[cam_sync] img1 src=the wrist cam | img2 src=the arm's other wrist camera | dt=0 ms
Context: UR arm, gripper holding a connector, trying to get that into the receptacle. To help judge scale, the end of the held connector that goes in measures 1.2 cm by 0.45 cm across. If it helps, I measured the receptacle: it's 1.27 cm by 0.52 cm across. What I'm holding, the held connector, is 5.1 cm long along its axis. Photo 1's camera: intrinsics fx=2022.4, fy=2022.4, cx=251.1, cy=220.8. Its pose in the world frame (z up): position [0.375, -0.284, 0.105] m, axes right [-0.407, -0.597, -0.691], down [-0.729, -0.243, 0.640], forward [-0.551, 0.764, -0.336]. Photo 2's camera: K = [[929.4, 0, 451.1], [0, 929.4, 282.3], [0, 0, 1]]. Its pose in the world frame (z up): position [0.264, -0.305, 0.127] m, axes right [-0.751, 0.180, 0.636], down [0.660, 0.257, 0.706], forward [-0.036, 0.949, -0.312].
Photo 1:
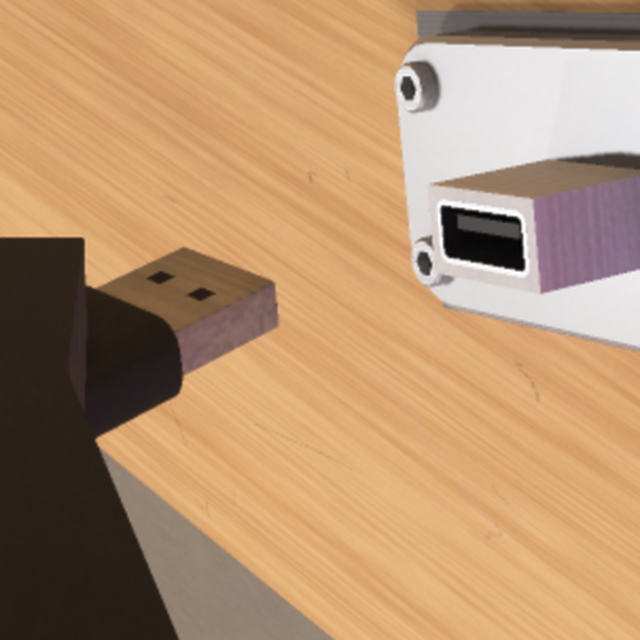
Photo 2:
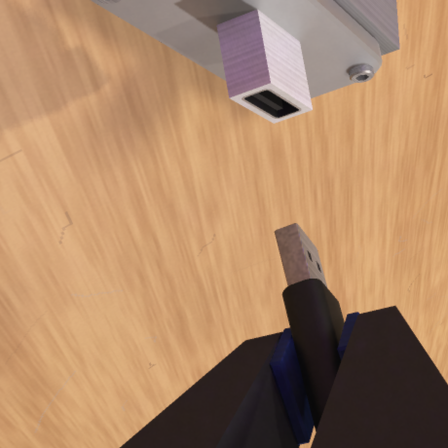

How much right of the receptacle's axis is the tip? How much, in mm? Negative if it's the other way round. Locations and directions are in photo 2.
0
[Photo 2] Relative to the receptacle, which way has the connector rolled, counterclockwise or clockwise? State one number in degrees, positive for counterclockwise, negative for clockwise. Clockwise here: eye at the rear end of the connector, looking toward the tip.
-12
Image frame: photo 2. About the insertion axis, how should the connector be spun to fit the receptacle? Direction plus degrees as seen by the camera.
CCW 12°
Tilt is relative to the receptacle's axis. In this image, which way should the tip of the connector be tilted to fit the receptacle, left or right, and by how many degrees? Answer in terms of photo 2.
Right, 4 degrees
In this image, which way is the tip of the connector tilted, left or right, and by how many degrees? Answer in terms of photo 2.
Left, 4 degrees
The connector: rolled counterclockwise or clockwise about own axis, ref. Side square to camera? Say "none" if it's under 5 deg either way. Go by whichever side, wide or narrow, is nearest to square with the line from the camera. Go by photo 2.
counterclockwise
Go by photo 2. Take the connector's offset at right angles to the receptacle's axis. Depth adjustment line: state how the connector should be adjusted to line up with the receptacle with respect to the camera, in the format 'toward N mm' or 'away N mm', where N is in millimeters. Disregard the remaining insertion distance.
toward 1 mm
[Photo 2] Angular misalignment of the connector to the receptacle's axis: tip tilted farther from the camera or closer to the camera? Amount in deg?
farther, 13 deg
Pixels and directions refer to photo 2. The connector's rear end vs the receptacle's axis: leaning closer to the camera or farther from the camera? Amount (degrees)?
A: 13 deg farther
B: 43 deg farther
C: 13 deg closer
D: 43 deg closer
C
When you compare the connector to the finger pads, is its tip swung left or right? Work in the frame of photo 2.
left
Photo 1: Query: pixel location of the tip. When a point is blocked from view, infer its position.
(232, 285)
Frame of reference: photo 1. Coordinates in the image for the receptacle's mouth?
(482, 237)
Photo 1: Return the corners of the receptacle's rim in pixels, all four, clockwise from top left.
(439, 204), (521, 216), (526, 272), (444, 257)
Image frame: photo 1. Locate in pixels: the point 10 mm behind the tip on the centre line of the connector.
(145, 328)
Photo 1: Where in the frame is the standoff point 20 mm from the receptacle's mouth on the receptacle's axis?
(302, 278)
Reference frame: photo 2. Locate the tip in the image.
(295, 239)
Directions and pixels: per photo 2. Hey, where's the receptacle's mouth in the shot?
(272, 104)
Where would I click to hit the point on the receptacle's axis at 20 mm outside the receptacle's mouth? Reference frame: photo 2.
(290, 203)
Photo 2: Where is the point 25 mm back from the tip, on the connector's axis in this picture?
(327, 361)
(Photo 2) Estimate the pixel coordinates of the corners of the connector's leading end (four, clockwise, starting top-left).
(273, 230), (296, 221), (317, 248), (295, 255)
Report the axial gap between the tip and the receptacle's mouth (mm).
27 mm
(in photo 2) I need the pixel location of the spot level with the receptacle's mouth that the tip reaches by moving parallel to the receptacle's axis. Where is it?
(271, 106)
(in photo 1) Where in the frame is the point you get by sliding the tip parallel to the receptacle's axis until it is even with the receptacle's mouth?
(475, 230)
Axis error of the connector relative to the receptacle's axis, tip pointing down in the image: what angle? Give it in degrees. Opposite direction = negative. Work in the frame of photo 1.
-11
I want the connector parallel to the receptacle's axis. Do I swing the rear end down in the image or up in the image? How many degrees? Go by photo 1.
up, 11 deg
